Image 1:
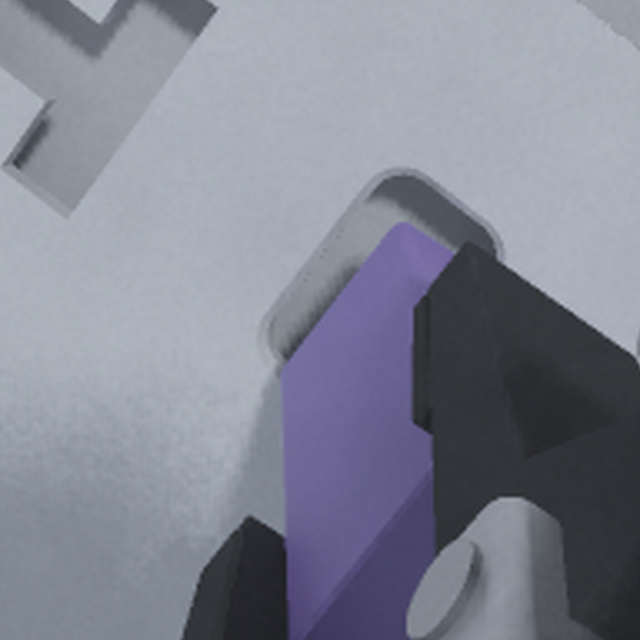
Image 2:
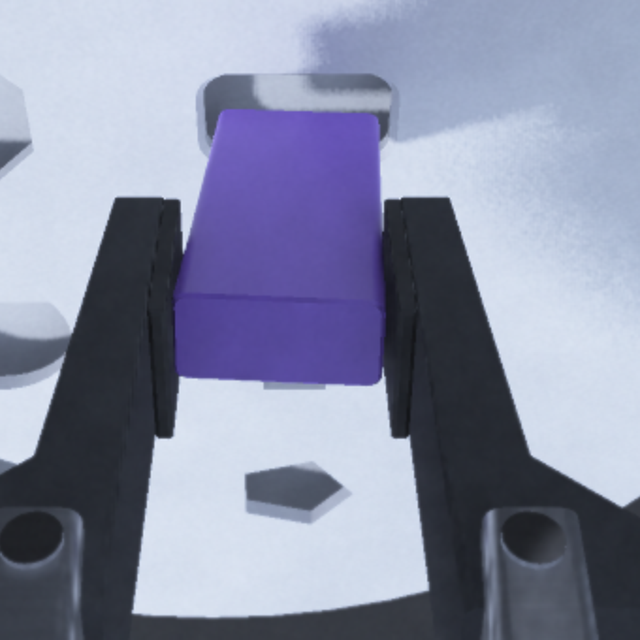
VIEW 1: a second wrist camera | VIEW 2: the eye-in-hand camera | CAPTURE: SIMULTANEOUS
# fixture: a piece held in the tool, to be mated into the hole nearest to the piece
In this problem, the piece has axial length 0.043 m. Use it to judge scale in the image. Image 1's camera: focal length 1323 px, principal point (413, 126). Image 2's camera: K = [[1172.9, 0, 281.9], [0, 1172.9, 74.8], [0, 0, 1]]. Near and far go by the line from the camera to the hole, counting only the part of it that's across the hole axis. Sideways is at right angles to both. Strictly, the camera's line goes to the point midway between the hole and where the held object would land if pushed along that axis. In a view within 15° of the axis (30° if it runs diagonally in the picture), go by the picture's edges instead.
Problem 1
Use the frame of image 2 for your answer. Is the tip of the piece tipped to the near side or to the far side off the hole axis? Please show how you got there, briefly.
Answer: Tip at (298, 144)
30 mm back along its center line: (285, 268)
If it were straight, that would be at (301, 324)
The difference has a component of 47.9 px to the near side
At about 6.0 px/mm, that's 47.9 / 6.0 = 8.0 mm
Its rear end leans asin(8.0 / 30) = 15° that way, so its tip points to the far side
Answer: Far side
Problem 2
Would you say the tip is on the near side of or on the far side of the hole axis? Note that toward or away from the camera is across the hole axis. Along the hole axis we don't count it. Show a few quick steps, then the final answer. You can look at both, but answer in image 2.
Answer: Image 2: tip at (298, 144), hole at (297, 121)
Image 1: tip at (377, 324), hole at (378, 299)
Let g be the gap along the axis, d the offset away from image 2's camera, and s the offset to the right in image 2
s ≈ 0.0 mm
In image 2 it looks 3.1 mm out along the axis: 0.65 g + 0.76 d = 3.1
In image 1 it looks 1.1 mm across the axis (right is positive): -0.99 d - 0.11 s = 1.1
Solving: g = 6.1 mm, d = -1.1 mm
Answer: Near side
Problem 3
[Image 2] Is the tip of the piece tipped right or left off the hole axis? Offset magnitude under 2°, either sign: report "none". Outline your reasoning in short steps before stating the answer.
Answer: Tip at (298, 144)
30 mm back along its center line: (285, 268)
If it were straight, that would be at (301, 324)
The difference has a component of 14.8 px left
At about 9.05 px/mm, that's 14.8 / 9.05 = 1.6 mm
Its rear end leans asin(1.6 / 30) = 3° that way, so its tip points right
Answer: Right
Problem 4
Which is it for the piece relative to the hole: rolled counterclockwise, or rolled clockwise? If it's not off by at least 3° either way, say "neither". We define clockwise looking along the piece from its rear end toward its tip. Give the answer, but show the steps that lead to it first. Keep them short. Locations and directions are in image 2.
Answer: Across its tip, its midline runs from (219, 142) to (377, 147)
Matched to the hole, that would run from (219, 142) to (377, 147)
So it's rolled about 0°
Answer: neither
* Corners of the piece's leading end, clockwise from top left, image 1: (399, 215), (481, 270), (356, 428), (274, 377)
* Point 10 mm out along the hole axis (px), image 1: (361, 329)
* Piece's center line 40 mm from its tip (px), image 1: (425, 554)
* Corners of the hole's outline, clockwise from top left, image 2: (201, 78), (394, 78), (388, 161), (206, 161)
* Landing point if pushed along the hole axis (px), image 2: (297, 114)
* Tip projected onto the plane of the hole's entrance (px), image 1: (387, 306)
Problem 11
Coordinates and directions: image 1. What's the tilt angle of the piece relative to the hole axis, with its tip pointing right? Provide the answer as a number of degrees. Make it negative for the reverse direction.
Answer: -16
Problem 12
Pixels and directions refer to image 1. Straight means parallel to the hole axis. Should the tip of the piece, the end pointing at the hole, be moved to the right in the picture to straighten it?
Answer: Yes
